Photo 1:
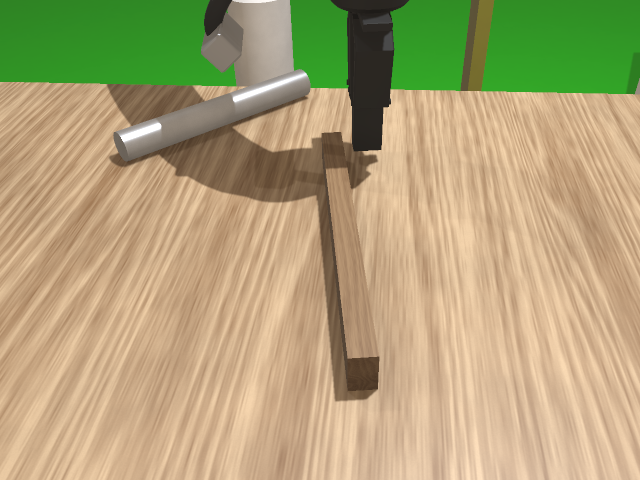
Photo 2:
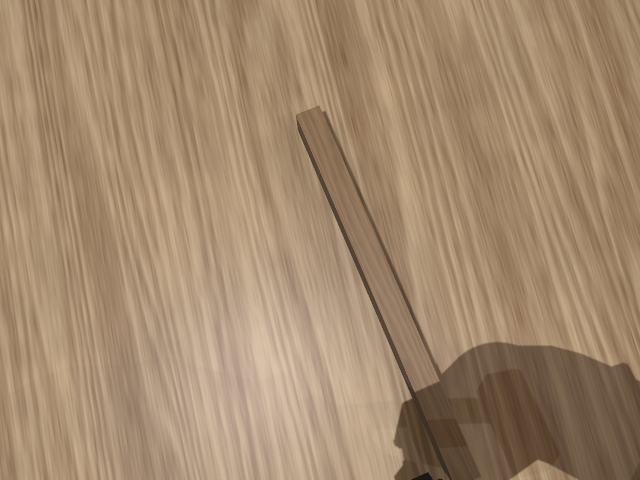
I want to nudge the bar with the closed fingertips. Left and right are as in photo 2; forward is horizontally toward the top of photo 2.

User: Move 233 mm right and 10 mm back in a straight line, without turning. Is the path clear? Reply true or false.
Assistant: false
